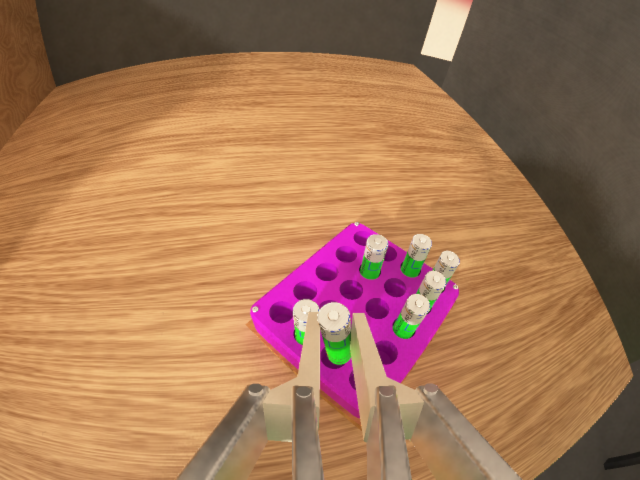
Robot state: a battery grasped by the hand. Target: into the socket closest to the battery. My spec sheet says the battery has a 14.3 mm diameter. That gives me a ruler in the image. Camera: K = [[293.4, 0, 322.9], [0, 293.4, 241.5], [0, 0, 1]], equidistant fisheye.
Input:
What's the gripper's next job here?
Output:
Swing the battery's rear end 8 degrees right and 3 degrees farther from the camera, pivoting on its tip. Shift the battery 2.8 mm left. Then slide it straight in.
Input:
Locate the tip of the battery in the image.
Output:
[339, 353]
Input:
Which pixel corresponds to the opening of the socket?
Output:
[334, 356]
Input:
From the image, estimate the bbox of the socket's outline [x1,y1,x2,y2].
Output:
[320, 343, 347, 368]
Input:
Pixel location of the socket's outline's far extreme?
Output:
[336, 344]
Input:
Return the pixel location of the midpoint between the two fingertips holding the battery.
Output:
[335, 330]
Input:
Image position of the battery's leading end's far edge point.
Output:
[342, 342]
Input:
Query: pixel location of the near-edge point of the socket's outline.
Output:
[330, 368]
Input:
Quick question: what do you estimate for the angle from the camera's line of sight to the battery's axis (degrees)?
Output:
19
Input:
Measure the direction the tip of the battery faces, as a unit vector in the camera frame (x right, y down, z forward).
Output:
[0.10, 0.65, 0.76]
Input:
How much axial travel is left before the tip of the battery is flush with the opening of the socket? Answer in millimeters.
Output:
7.7 mm
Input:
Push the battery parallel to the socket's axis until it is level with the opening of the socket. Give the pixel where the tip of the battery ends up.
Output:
[338, 357]
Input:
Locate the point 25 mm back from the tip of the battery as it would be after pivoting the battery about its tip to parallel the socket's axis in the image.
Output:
[343, 336]
